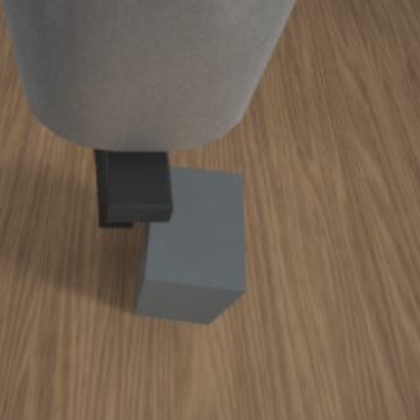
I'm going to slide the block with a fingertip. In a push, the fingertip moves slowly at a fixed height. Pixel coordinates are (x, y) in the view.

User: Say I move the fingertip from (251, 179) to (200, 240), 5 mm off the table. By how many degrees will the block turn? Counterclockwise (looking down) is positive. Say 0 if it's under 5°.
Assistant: 0
